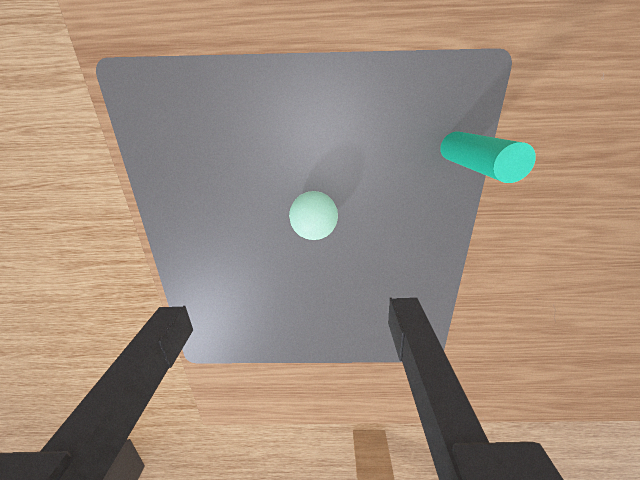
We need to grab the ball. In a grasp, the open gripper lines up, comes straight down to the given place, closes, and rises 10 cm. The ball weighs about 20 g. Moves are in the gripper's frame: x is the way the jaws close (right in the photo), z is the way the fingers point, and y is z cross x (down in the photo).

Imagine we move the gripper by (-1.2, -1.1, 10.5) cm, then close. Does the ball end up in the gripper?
Yes

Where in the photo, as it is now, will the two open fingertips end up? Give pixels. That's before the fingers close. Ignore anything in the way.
(228, 220) and (347, 214)
